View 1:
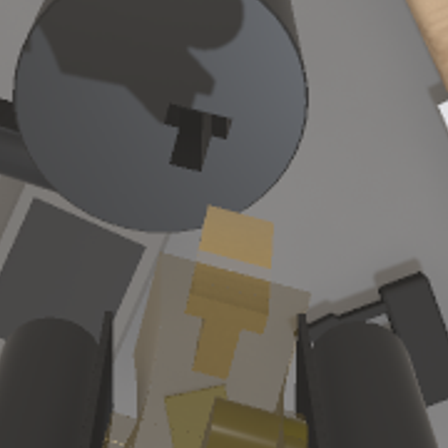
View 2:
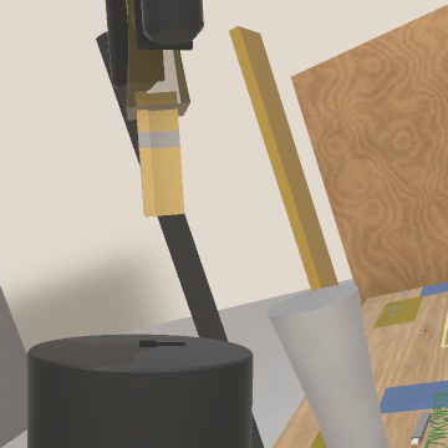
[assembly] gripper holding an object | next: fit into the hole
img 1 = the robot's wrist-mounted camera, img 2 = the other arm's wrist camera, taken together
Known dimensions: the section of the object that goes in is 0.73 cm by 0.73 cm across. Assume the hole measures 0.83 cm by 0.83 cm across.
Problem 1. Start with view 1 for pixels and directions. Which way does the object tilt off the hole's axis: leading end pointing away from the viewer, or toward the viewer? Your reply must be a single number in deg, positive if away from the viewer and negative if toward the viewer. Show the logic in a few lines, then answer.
Leading end at (232, 242)
30 mm back along its center line: (212, 391)
If it were straight, that would be at (238, 427)
The difference has a component of 33.3 px toward the viewer
At about 10.04 px/mm, that's 33.3 / 10.04 = 3.3 mm
Its tail end leans asin(3.3 / 30) = 6° that way, so its leading end points away from the viewer
Final answer: +6
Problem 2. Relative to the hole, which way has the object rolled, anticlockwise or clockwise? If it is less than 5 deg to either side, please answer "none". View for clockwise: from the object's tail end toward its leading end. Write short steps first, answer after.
Across its leading end, its midline runs from (200, 234) to (265, 251)
Matched to the hole, that would run from (200, 233) to (265, 252)
So it's rolled about 1° anticlockwise
Final answer: none
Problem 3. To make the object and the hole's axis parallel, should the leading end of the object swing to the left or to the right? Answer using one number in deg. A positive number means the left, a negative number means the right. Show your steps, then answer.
Leading end at (232, 242)
30 mm back along its center line: (212, 391)
If it were straight, that would be at (238, 427)
The difference has a component of 26.8 px to the left
At about 11.98 px/mm, that's 26.8 / 11.98 = 2.2 mm
Its tail end leans asin(2.2 / 30) = 4° that way, so its leading end points to the right
Final answer: +4
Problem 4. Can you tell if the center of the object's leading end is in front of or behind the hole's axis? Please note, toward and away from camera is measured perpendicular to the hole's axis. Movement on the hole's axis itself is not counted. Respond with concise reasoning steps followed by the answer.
View 1: leading end at (232, 242), hole at (193, 139)
View 2: leading end at (164, 215), hole at (162, 343)
Let g be the gap along the axis, d the offset away from view 1's camera, and s the offset to the right in view 1
s ≈ 4.8 mm
In view 1 it looks 11.0 mm out along the axis: 0.42 g + 0.9 d - 0.03 s = 11.0
In view 2 it looks 23.7 mm out along the axis: 0.99 g + 0.04 d + 0.14 s = 23.7
Solving: g = 23.2 mm, d = 1.6 mm
Final answer: Behind
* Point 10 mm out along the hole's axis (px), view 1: (191, 175)
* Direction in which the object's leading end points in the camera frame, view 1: [0.09, -0.20, 0.98]
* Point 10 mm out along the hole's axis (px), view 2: (163, 288)
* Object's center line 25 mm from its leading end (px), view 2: (154, 73)
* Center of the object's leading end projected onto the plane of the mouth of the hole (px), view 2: (162, 340)
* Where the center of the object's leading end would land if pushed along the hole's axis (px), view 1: (230, 149)
